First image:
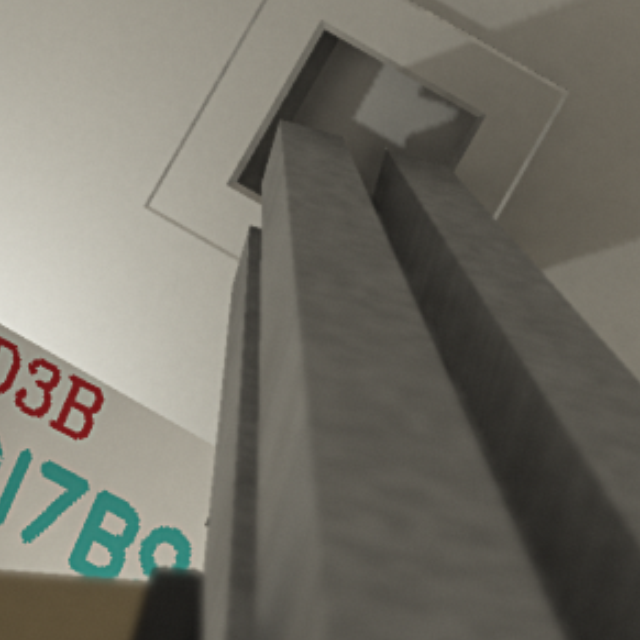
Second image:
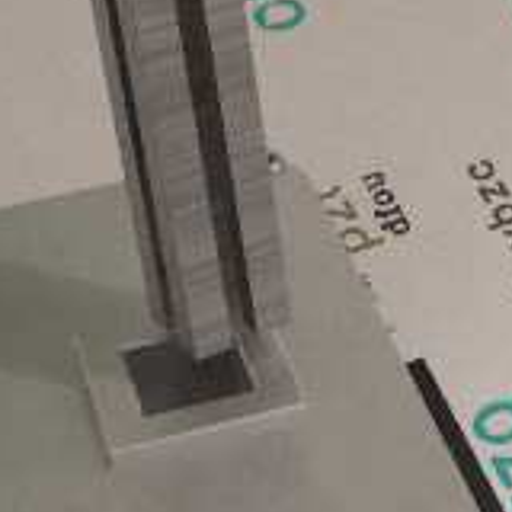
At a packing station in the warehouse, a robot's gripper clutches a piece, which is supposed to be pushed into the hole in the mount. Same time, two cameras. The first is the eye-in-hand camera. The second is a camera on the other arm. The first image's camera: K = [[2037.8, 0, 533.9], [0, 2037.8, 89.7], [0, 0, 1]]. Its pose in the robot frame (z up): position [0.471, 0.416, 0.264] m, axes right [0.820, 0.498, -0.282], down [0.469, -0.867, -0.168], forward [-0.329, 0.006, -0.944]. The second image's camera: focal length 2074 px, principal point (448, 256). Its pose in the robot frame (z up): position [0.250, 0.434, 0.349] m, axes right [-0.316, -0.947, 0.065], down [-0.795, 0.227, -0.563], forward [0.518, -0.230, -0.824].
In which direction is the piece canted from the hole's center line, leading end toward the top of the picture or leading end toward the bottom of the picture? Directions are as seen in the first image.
up
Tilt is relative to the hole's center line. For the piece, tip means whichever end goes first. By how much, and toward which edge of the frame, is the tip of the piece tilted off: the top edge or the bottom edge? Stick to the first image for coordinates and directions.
3° toward the top edge
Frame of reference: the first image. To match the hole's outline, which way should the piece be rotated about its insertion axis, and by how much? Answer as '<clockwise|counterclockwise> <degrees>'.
clockwise 14
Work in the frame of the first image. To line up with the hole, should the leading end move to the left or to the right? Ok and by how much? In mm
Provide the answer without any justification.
right, 1.0 mm
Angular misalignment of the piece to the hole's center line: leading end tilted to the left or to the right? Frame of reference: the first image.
left
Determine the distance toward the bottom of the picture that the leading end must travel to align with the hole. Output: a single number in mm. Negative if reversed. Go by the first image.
-6.4
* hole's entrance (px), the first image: (356, 149)
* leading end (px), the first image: (340, 226)
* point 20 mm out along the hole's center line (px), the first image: (338, 157)
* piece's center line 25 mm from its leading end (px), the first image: (352, 269)
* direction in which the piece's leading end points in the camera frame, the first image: [-0.13, -0.06, 0.99]
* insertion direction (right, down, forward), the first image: [-0.02, 0.00, 1.00]
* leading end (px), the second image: (221, 319)
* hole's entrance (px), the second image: (187, 367)
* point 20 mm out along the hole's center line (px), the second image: (169, 253)
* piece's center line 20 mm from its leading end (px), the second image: (200, 195)
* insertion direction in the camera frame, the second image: [0.05, 0.80, 0.60]
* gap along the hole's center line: 5.0 mm
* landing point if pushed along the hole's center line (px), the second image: (225, 347)
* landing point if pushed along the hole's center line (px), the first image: (344, 222)
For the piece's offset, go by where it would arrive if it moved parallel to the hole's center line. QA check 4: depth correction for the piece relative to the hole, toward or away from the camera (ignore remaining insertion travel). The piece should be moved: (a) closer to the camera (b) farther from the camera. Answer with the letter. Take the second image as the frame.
a
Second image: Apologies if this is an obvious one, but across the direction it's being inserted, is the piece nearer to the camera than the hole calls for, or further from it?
further
